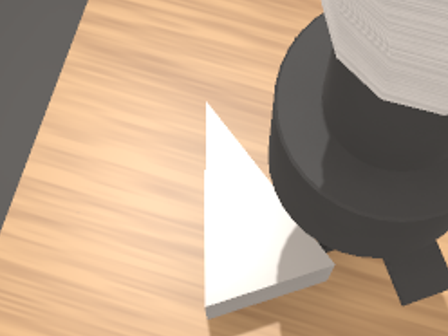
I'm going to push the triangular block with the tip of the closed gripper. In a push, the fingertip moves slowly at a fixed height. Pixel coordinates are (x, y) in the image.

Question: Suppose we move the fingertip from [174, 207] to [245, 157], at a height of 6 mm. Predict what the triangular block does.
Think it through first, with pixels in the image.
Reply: In the image, it goes mostly right.
The center of mass is at [247, 232]. Projected to the push's height, it's at [247, 238].
The push's line passes above the center of mass.
Pushing right, above the center of mass, turns it clockwise.
Answer: It slides, and turns clockwise by about 30° (seen from above).
